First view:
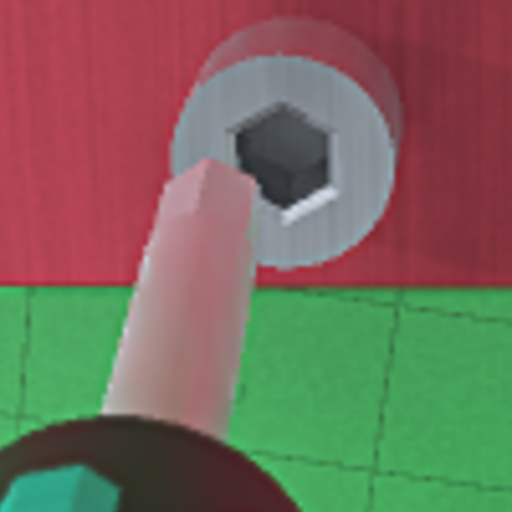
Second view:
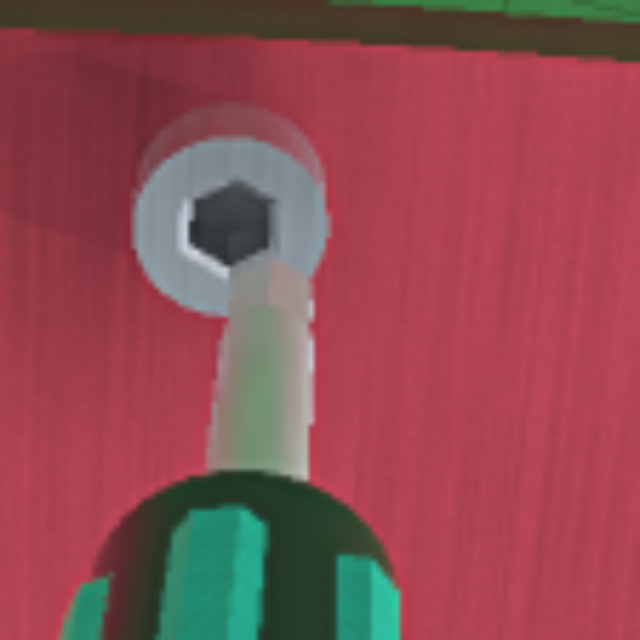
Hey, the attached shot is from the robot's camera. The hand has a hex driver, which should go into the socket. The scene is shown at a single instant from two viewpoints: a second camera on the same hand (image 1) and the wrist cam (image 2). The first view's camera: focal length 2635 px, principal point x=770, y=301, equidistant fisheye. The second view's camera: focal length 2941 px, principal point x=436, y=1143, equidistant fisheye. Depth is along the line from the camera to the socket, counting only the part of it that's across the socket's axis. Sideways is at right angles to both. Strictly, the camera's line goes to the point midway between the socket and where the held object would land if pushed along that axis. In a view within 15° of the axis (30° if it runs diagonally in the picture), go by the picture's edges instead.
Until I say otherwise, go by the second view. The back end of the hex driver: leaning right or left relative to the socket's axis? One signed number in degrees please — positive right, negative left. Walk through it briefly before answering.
Tip at x=271, y=297
50 mm back along its center line: x=243, y=608
If it were straight, that would be at x=284, y=610
The difference has a component of 40.4 px left
At about 17.46 px/mm, that's 40.4 / 17.46 = 2.3 mm
Its back end leans asin(2.3 / 50) = 3° that way, so its tip points right
Final answer: -3

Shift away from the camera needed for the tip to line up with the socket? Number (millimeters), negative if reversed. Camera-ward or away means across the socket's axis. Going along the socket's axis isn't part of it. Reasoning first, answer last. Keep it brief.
The second view: tip at x=271, y=297, socket at x=230, y=227
The first view: tip at x=213, y=204, socket at x=282, y=163
Let g be the gap along the axis, d the offset away from the second view's camera, and s the offset to the right in the second view
s ≈ 2.9 mm
In the second view it looks 5.1 mm out along the axis: 0.34 g + 0.94 d - 0.02 s = 5.1
In the first view it looks 3.6 mm out along the axis: 0.35 g - 0.87 d + 0.36 s = 3.6
Solving: g = 11.0 mm, d = 1.5 mm
Final answer: -1.5
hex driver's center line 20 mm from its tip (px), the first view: x=185, y=332
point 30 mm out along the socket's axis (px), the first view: x=227, y=345
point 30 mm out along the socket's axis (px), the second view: x=230, y=379
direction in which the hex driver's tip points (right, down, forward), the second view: [-0.02, -0.61, 0.79]
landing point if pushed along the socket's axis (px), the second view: x=269, y=244
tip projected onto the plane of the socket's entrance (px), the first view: x=235, y=145
